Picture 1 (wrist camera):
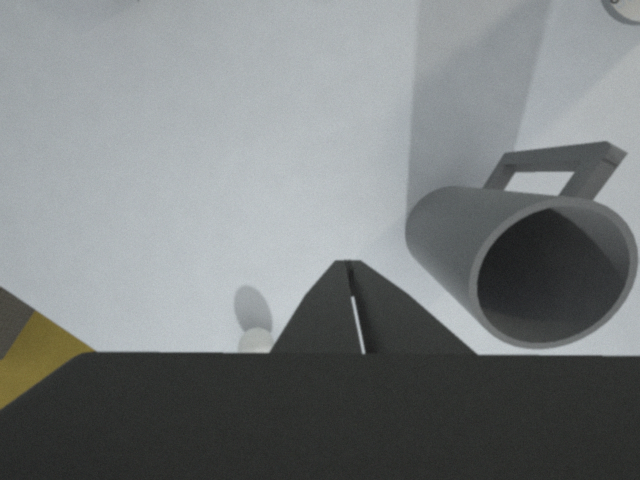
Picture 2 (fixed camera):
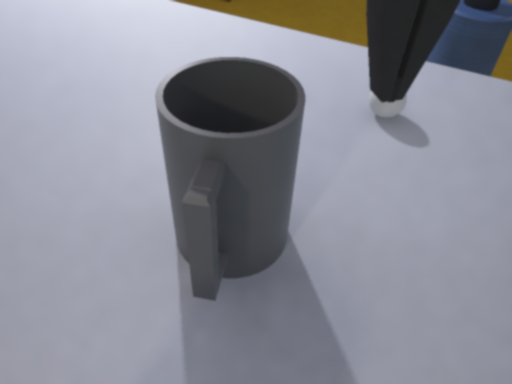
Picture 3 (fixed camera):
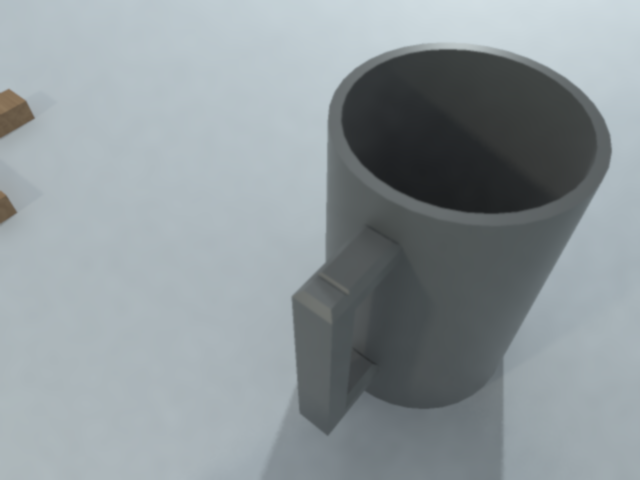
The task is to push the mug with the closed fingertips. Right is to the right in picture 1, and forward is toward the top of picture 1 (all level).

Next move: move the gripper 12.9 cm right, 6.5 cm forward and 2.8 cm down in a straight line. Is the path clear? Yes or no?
No
